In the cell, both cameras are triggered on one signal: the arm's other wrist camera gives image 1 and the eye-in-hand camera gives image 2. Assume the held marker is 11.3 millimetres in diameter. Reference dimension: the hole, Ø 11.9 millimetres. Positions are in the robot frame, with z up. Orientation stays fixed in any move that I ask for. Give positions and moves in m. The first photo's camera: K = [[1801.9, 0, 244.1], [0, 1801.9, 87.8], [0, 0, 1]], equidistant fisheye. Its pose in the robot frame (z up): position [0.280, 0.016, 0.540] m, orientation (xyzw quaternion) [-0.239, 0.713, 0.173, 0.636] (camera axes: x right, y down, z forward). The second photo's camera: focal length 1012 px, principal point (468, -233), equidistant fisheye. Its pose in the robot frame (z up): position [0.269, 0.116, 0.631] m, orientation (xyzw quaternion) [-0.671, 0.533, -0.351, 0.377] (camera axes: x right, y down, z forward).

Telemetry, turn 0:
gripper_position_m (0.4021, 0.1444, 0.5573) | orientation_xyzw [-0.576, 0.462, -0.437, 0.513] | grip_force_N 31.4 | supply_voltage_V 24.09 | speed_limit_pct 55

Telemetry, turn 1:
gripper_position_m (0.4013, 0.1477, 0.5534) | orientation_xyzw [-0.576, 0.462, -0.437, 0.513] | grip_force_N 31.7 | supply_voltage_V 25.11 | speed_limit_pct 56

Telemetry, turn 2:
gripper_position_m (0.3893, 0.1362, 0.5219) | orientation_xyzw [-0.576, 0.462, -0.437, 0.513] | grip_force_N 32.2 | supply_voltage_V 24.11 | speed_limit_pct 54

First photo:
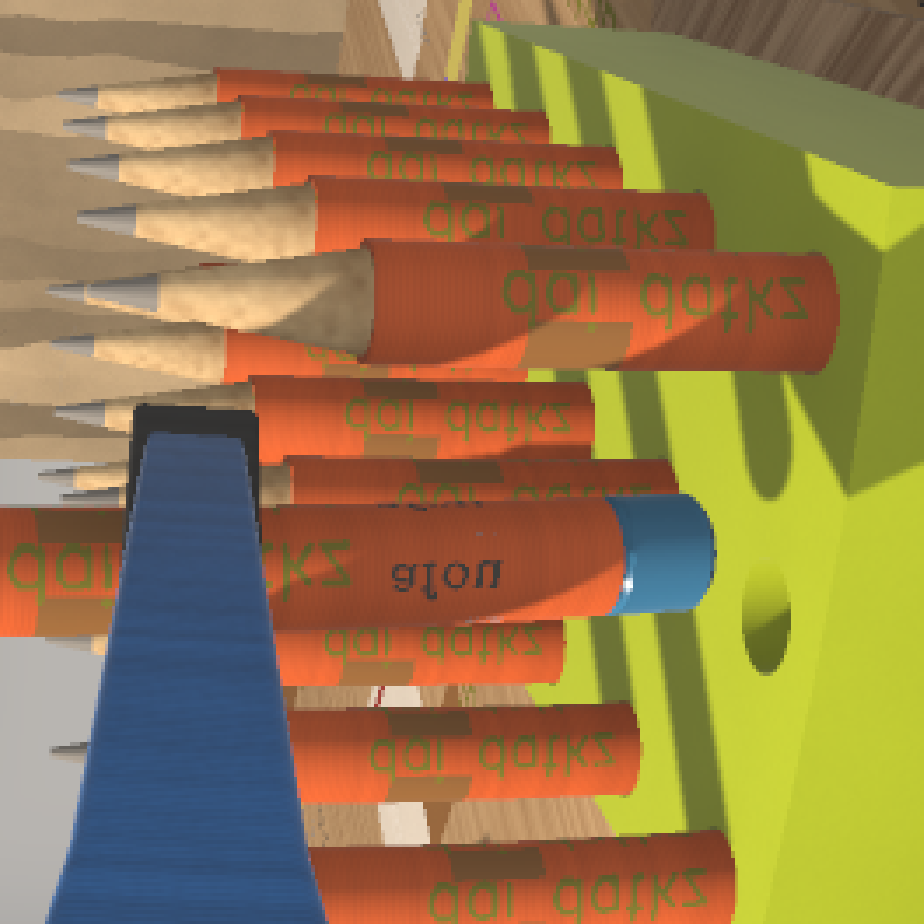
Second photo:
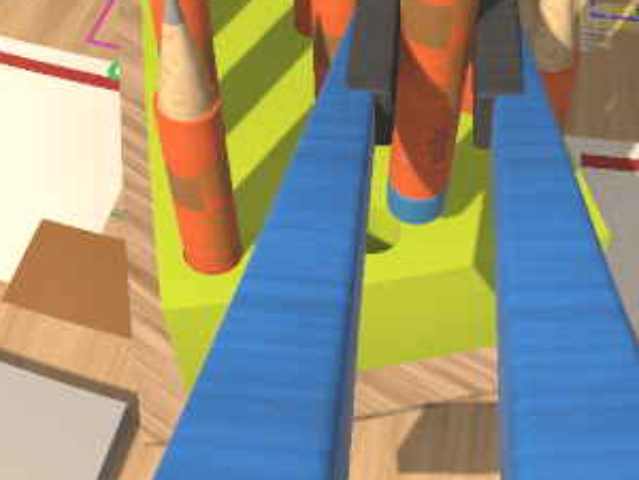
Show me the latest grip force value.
32.2 N

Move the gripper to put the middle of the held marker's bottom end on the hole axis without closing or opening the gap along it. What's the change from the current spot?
(-0.0017, 0.0082, 0.0000)
